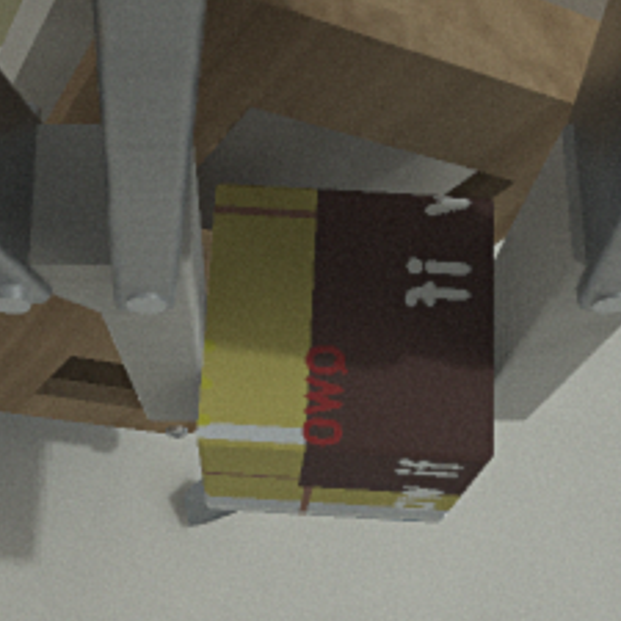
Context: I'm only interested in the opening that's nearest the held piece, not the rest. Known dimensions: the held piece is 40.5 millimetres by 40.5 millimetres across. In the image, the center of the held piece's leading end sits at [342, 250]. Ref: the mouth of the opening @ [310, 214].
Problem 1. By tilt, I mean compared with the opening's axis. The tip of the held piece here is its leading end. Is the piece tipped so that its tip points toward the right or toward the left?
Its tip points toward the right.
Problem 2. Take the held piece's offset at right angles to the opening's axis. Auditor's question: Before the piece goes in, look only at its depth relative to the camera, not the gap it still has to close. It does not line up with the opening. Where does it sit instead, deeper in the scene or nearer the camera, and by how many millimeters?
Deeper in the scene, 4 mm
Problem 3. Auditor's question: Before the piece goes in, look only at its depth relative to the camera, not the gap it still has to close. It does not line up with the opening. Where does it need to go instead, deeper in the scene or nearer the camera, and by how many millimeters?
Nearer the camera, 4 mm
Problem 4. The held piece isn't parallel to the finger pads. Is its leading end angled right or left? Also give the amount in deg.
Right, 4 degrees
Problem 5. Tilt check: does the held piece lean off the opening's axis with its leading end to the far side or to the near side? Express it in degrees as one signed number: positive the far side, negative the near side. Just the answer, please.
1
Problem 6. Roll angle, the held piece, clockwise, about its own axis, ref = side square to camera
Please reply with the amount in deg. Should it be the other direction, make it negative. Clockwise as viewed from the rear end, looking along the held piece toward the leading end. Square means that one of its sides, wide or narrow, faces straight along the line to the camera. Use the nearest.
4
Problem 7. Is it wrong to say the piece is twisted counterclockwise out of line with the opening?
No
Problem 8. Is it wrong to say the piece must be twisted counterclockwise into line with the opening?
Yes
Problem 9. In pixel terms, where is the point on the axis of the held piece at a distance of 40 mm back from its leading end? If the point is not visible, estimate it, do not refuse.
[333, 486]
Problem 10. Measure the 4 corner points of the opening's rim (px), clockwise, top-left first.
[253, 117], [497, 184], [352, 285], [142, 240]
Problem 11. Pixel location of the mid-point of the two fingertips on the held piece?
[336, 368]
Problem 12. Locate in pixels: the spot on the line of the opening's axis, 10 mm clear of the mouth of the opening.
[311, 270]
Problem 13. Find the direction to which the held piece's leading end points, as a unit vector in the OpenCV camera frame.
[0.06, -0.96, 0.28]
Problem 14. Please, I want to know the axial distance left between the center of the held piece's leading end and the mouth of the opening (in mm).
5 mm
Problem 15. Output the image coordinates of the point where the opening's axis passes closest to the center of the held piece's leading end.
[311, 241]
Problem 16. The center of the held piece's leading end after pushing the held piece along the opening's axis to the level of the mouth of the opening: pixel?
[342, 223]
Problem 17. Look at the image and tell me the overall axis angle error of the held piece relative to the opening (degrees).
4 degrees
